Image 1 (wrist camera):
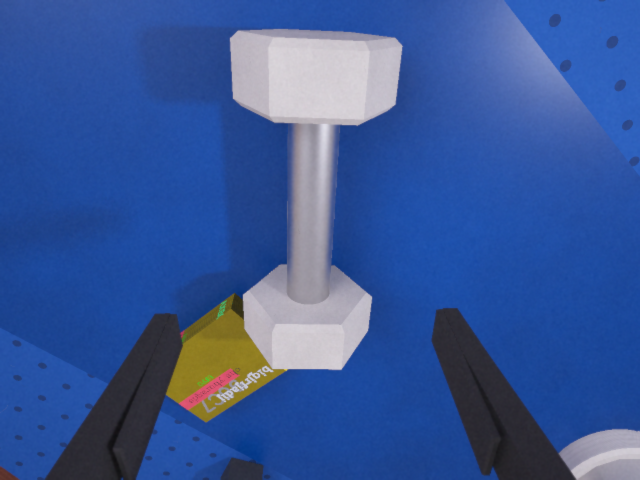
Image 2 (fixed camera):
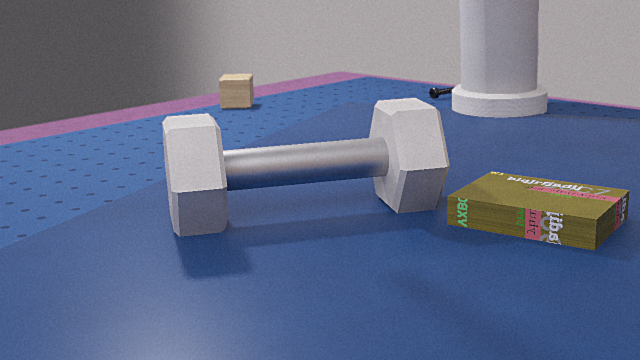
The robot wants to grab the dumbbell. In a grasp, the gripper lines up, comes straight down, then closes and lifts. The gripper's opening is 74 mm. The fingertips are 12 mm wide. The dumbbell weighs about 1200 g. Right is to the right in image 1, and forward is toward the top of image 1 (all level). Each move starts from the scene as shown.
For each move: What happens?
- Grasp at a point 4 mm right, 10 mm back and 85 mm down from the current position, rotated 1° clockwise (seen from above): The fingers miss it, and close on air.
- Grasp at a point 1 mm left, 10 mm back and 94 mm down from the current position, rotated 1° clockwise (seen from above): It slips out of the fingers as they lift.
